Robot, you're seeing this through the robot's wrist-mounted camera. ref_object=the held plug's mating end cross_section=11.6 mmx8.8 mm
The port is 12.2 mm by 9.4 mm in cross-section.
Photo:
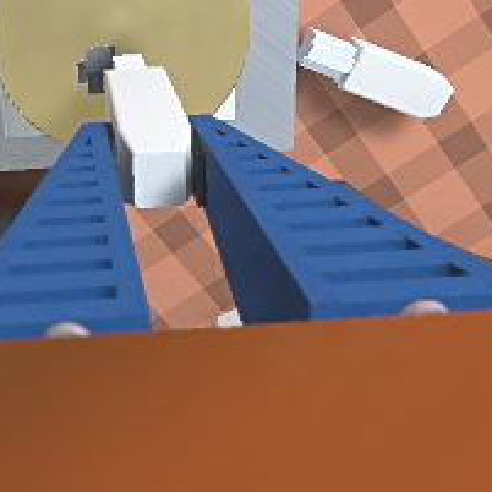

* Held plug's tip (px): (127, 77)
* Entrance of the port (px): (101, 70)
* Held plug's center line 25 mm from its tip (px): (141, 120)
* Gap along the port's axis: 0.72 cm
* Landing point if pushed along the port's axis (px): (124, 67)
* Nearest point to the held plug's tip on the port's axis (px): (103, 81)
